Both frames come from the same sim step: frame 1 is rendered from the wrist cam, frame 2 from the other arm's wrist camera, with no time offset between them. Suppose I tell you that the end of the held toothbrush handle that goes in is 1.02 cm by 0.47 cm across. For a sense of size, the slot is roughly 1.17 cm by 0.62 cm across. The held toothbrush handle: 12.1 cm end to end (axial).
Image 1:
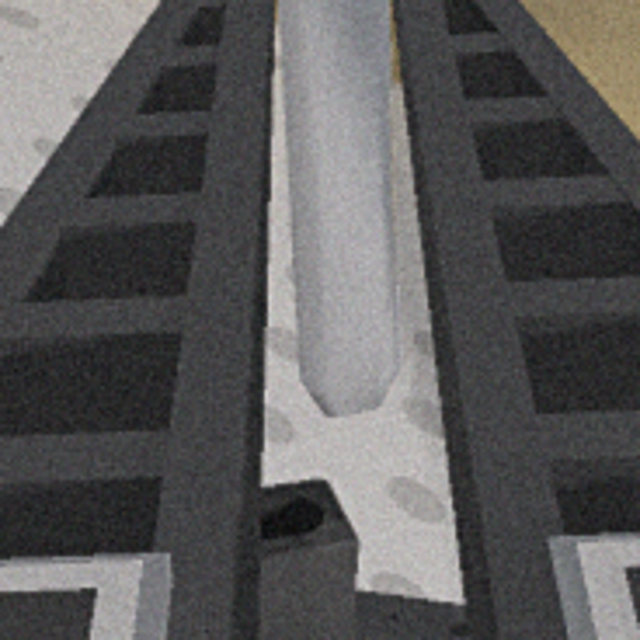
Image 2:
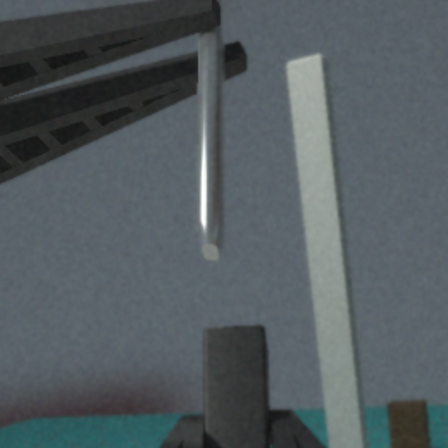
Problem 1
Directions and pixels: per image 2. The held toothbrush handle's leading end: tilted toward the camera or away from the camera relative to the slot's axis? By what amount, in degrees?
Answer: 6 degrees toward
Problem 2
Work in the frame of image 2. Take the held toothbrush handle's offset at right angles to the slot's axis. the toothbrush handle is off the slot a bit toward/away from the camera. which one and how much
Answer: toward, 6.3 mm
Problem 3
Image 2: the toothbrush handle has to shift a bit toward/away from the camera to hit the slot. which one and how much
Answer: away, 6.3 mm
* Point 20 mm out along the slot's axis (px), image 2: [235, 238]
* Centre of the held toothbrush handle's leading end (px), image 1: [352, 405]
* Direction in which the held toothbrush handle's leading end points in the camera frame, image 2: [0.01, 0.94, -0.34]
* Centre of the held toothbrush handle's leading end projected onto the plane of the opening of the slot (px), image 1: [342, 534]
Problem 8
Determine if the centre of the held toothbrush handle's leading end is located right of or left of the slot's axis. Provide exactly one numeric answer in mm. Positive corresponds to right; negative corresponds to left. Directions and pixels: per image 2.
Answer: -4.7
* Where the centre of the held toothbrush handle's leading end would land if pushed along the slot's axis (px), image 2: [211, 329]
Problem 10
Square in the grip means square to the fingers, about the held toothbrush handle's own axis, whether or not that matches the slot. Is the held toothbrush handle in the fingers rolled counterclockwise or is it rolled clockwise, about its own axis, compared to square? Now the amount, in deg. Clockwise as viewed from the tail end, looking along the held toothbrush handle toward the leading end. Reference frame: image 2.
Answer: 17 degrees counterclockwise
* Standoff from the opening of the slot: 14.7 mm
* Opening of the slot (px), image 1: [266, 518]
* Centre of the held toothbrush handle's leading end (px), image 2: [210, 252]
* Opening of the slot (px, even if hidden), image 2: [237, 339]
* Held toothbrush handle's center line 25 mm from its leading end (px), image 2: [211, 137]
